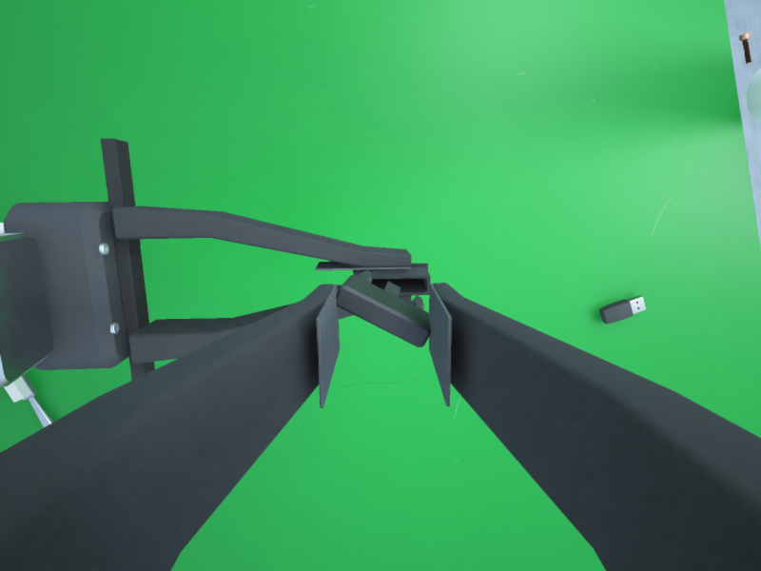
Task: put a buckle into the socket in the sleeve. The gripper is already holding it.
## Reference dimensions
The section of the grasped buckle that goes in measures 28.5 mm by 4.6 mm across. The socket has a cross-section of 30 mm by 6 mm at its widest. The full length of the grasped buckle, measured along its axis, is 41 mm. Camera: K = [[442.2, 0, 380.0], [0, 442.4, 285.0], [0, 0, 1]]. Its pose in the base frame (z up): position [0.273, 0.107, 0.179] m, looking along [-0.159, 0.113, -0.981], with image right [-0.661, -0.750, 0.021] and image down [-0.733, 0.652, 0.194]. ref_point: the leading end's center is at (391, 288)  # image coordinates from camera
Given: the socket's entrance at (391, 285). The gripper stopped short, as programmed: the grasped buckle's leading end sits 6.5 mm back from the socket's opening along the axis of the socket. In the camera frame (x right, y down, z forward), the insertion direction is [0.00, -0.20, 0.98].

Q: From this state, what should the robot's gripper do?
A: Swing the buckle's rear end 6° right, pivoting on its leading end. Turn it 27° counterclockwise, as seen from its rear end. Then slide it straight in.
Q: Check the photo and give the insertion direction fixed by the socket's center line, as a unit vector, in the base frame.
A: [-0.02, -0.02, -1.00]
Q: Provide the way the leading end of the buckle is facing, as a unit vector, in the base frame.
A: [-0.06, -0.11, -0.99]
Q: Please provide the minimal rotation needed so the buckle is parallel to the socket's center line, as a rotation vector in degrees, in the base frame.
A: [5, -3, 0]
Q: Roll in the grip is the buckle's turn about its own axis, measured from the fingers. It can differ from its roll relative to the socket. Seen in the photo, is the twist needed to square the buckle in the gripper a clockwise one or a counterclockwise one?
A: It's a counterclockwise twist.
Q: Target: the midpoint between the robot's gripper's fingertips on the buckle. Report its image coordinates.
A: (383, 316)
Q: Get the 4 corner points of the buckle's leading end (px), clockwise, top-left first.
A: (366, 269), (422, 298), (417, 307), (361, 279)
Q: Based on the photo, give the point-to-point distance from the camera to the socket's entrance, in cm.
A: 18.6 cm
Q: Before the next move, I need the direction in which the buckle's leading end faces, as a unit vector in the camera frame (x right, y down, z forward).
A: [0.10, -0.22, 0.97]
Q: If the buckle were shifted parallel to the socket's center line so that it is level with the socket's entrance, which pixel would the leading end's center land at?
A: (391, 285)
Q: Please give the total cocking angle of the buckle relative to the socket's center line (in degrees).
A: 6°
